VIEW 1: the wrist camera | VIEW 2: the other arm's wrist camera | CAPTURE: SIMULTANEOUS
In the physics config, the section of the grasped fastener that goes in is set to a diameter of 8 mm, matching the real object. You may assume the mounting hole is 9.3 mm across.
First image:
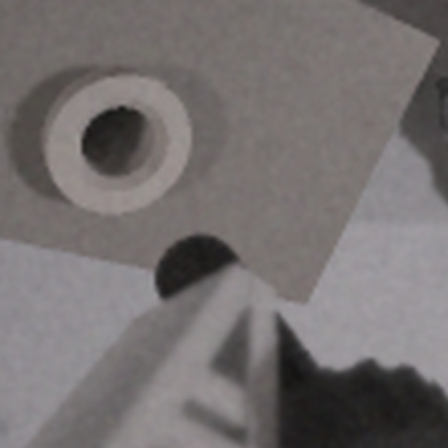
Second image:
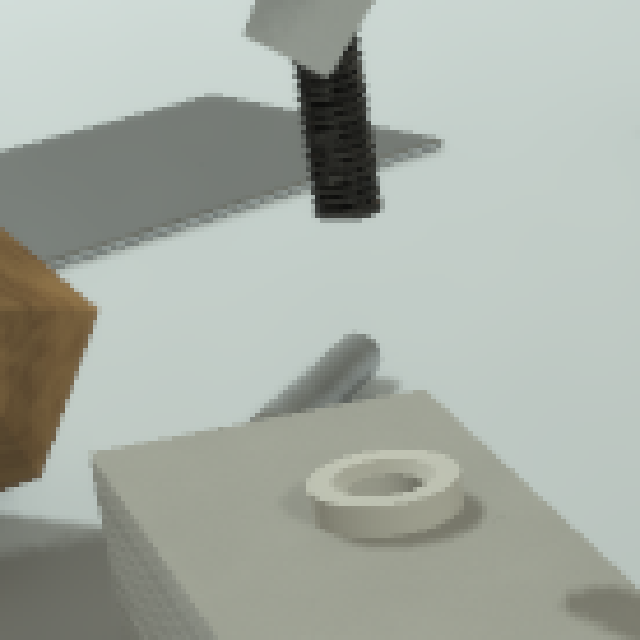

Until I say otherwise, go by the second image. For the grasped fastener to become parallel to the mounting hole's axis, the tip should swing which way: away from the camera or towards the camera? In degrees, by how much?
1° away

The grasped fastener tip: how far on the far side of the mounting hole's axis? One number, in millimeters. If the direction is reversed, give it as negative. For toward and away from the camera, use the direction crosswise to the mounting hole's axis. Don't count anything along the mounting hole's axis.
-0.2
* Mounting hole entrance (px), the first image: (120, 146)
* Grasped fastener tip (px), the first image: (194, 271)
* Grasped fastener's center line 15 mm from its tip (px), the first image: (253, 361)
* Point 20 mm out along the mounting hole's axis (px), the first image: (163, 214)
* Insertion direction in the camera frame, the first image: [-0.44, -0.58, 0.68]
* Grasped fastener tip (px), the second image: (348, 212)
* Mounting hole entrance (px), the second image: (383, 477)
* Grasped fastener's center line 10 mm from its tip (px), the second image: (336, 123)
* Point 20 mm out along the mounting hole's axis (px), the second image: (361, 314)
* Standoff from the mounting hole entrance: 32.1 mm
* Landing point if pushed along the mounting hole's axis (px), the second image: (385, 477)
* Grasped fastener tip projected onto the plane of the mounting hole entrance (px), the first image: (118, 147)
